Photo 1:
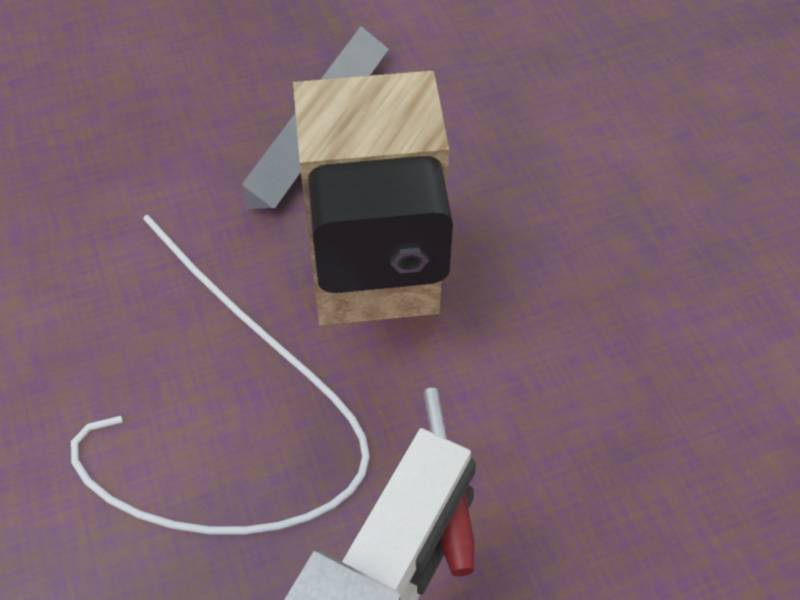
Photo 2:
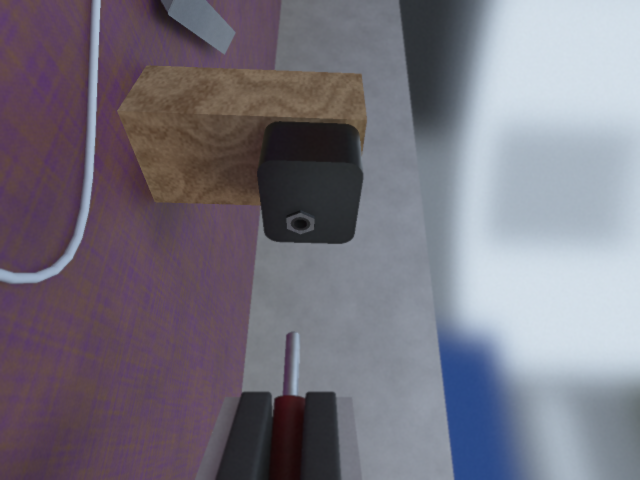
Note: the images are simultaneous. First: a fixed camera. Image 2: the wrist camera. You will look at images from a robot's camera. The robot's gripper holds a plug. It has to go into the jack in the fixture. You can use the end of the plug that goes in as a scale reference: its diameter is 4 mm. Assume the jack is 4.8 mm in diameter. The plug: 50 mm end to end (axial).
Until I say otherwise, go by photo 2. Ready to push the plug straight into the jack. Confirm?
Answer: Yes. It's lined up and straight, so push it straight in.
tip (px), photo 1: (430, 389)
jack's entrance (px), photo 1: (409, 262)
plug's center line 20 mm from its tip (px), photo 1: (442, 458)
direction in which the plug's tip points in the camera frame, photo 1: [-0.14, -0.81, 0.57]
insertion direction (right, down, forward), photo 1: [-0.12, -0.82, 0.56]
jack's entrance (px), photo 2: (300, 223)
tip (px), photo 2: (293, 333)
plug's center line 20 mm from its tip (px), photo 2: (289, 408)
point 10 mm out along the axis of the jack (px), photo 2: (299, 245)
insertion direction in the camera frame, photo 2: [0.01, -0.77, 0.64]
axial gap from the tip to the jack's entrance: 41.9 mm
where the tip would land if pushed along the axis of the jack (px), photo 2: (299, 224)
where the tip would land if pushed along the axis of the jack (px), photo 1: (410, 262)
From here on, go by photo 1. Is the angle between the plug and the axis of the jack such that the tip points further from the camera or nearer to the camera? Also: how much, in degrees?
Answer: 1 degree further
